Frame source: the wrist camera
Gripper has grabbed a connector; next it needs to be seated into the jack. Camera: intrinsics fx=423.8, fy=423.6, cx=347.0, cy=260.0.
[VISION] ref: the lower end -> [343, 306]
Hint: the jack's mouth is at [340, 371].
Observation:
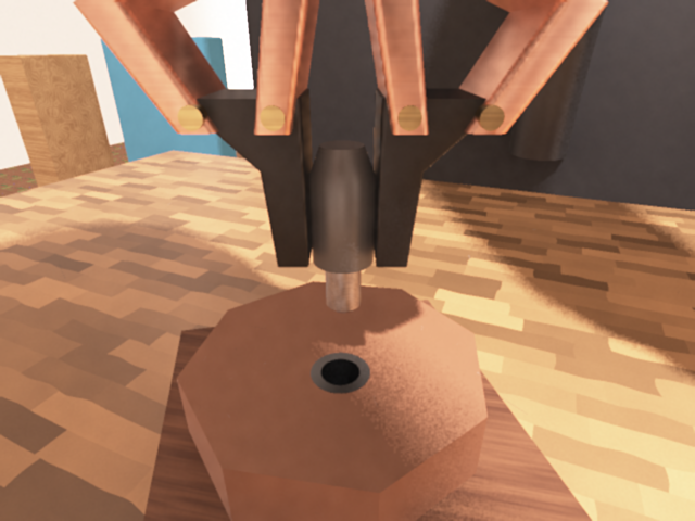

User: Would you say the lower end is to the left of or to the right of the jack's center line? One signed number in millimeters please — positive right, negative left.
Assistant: 0.9

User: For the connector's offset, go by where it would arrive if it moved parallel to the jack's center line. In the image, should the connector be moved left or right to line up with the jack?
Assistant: Left

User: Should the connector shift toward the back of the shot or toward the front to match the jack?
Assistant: Toward the front

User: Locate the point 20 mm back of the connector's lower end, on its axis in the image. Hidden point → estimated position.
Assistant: [342, 237]

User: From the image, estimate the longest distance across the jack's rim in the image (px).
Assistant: 39

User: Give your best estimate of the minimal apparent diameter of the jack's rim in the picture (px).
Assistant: 27

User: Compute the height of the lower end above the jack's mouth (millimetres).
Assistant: 11.0

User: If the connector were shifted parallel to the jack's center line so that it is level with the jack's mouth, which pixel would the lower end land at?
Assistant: [343, 339]

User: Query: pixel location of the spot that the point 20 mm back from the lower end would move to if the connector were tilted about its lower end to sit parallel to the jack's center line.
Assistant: [343, 237]

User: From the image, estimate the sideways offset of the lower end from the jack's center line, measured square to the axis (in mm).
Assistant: 12.9
